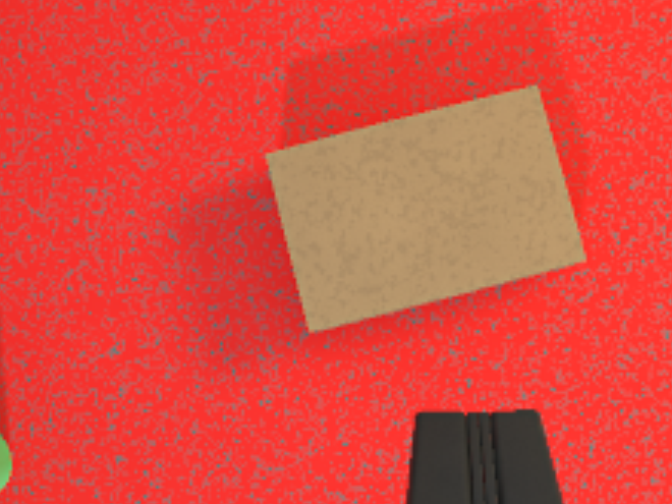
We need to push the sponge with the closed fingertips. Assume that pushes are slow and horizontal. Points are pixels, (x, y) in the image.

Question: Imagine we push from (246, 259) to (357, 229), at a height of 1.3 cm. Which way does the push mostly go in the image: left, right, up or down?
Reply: right

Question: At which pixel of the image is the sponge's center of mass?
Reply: (424, 211)

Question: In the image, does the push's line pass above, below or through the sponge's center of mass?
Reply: Through it

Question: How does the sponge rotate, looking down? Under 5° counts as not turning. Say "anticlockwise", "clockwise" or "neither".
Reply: neither
